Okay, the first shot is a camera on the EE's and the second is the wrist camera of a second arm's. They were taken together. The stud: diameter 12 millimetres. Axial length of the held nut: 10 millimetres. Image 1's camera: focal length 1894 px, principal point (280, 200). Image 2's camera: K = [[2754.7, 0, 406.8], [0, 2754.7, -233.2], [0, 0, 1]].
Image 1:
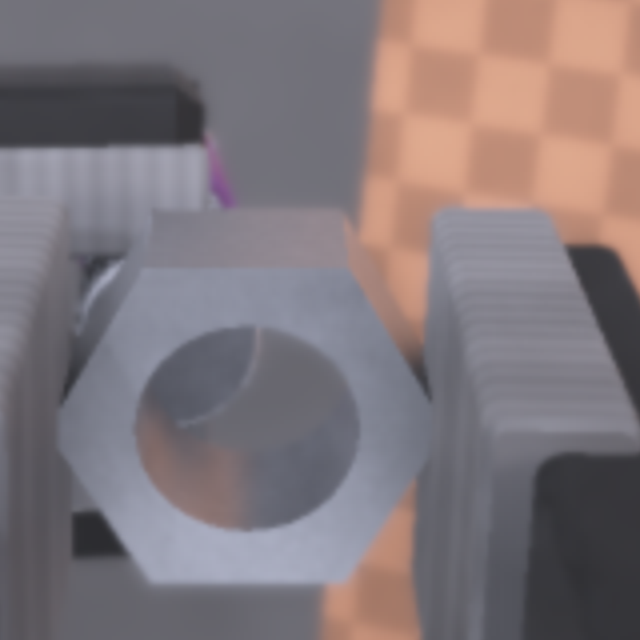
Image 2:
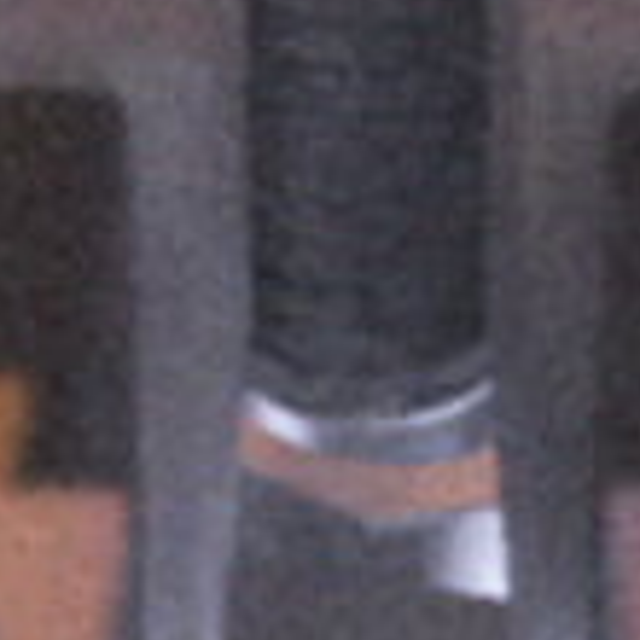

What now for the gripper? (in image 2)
Swing the held nut's tail end 10 degrees right and 4 degrees to the far side, pivoting on its leading end. Shift the held nut 4.7 mm to the near side. Then slide it straight on.
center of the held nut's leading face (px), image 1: (248, 357)
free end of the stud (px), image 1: (169, 339)
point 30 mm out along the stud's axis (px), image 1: (184, 478)
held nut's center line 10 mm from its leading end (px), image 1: (247, 429)
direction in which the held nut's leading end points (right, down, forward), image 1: [-0.01, -0.32, 0.95]
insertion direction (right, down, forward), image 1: [-0.08, -0.15, 0.99]
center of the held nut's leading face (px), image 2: (365, 390)
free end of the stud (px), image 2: (369, 356)
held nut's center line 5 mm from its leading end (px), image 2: (345, 489)
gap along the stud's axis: 4.7 mm
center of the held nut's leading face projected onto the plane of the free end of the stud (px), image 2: (365, 297)
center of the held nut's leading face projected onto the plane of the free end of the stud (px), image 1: (244, 340)
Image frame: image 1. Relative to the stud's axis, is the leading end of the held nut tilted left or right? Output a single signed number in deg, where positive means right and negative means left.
4
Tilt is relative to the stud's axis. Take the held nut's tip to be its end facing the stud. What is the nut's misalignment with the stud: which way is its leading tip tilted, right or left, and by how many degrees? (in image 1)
Right, 4 degrees
